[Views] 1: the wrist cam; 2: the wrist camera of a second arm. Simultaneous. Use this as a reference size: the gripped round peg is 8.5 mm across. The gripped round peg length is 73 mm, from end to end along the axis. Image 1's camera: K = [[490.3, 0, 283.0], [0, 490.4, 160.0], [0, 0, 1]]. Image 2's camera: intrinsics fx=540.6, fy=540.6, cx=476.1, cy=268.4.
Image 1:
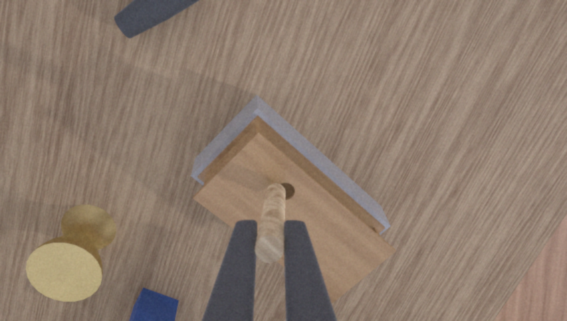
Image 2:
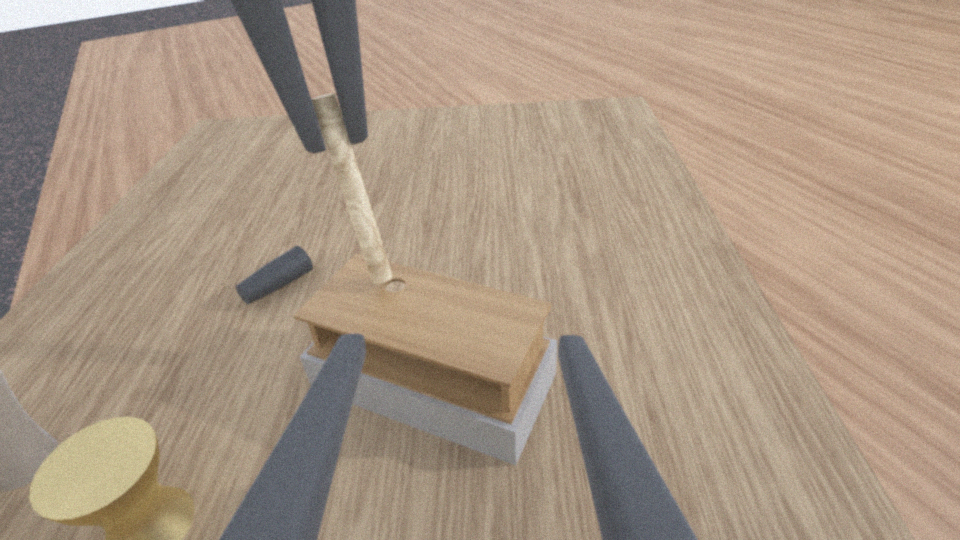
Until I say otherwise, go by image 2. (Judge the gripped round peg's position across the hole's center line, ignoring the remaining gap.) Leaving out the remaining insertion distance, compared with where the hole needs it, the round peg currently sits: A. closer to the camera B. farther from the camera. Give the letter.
B
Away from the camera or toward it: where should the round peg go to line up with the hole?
Toward it
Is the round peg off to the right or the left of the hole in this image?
The left
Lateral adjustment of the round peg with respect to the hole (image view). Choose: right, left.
Right
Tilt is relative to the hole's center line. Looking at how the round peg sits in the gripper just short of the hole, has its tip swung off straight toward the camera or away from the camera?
Its tip has swung 15.3° toward the camera.
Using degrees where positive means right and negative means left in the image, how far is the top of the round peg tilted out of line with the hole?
-5.5°
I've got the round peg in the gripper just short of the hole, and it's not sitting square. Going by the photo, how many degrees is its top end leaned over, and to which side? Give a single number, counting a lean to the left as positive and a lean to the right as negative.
5.5°
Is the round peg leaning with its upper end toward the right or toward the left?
Its upper end is leaning toward the left.
